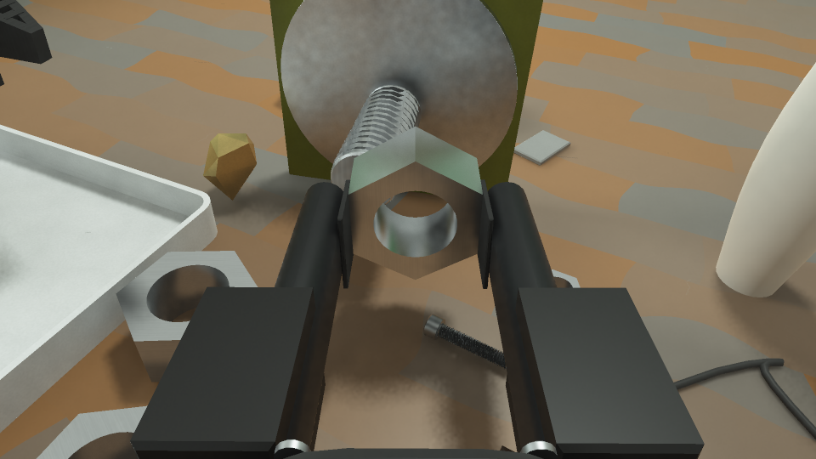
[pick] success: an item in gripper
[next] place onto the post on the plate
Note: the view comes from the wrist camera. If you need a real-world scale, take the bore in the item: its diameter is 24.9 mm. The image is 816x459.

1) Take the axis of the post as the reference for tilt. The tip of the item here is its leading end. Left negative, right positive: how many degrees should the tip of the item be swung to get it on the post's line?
9°

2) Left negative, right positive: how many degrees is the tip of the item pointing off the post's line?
-9°

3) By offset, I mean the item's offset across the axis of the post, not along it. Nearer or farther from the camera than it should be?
nearer

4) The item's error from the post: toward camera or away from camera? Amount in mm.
Toward camera, 8.5 mm.

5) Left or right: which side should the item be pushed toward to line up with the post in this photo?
left

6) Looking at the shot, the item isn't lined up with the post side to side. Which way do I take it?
Left

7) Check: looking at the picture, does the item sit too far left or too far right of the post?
Too far right

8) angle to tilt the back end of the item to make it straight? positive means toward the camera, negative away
-4°
